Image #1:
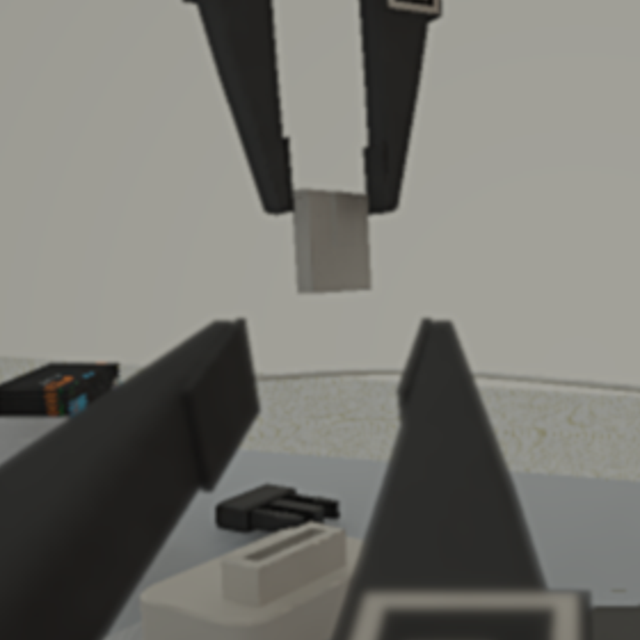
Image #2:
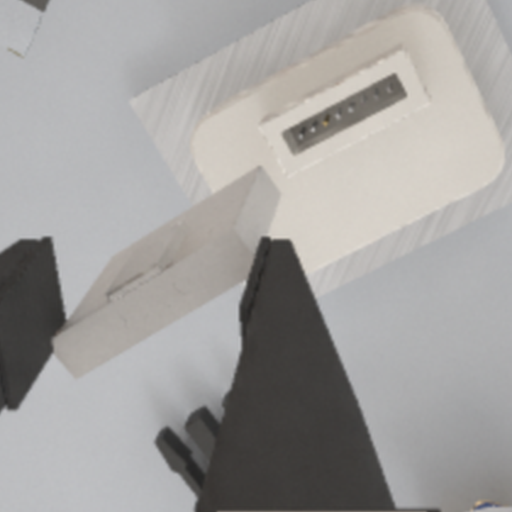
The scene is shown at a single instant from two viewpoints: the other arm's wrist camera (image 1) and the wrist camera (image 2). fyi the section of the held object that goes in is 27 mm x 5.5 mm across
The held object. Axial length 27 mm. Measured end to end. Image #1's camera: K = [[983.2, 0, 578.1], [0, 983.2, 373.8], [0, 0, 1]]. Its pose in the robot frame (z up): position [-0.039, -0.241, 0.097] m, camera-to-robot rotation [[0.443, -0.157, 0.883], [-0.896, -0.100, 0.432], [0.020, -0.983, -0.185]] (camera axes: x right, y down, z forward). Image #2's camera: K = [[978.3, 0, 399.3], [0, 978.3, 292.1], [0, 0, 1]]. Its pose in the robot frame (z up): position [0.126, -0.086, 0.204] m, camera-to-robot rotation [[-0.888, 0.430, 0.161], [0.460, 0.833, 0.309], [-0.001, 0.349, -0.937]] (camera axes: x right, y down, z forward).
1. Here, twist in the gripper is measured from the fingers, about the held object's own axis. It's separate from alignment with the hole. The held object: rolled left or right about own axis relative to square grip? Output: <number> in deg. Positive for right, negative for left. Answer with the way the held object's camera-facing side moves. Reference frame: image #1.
+32
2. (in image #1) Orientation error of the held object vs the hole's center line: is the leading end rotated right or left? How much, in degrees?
1° right
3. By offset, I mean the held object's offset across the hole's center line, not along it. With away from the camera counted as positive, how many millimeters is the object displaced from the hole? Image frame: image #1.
10.2 mm
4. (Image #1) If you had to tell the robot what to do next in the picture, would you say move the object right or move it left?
I'd say move it left.
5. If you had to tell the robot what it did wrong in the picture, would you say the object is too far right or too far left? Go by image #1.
I'd say it's too far right.
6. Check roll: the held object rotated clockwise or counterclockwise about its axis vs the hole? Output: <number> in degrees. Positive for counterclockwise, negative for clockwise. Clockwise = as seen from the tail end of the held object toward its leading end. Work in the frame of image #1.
+4
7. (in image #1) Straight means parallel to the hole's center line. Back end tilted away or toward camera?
away
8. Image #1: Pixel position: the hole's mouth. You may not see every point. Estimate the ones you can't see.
(286, 543)
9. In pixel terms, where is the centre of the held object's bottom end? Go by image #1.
(336, 291)
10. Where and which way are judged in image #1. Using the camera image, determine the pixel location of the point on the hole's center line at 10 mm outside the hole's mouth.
(284, 508)
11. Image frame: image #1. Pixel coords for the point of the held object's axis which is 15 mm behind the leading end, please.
(333, 236)
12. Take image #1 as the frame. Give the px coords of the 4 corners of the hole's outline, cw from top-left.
(240, 558), (312, 527), (327, 530), (257, 562)
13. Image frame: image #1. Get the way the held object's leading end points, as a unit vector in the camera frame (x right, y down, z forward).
[0.02, 0.99, 0.12]
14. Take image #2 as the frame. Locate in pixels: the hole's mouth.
(343, 114)
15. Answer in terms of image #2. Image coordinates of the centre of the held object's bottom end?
(195, 226)
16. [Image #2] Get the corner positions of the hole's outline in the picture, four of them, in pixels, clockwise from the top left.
(279, 132), (395, 71), (408, 96), (293, 156)
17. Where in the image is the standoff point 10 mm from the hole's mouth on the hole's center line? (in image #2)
(341, 123)
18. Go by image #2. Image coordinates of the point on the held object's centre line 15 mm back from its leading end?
(173, 267)
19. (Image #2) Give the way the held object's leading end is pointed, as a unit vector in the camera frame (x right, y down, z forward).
[0.01, -0.42, 0.91]
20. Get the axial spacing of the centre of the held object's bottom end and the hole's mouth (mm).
67.2
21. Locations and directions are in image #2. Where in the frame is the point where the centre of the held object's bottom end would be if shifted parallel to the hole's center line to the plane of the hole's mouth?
(259, 134)
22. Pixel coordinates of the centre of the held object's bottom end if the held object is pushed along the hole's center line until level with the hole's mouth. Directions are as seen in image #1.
(342, 527)
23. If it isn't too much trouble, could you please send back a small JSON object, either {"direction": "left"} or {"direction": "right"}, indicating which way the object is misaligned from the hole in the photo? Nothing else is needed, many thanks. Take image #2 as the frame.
{"direction": "left"}
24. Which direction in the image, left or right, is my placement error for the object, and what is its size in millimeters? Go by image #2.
Left, 17.8 mm
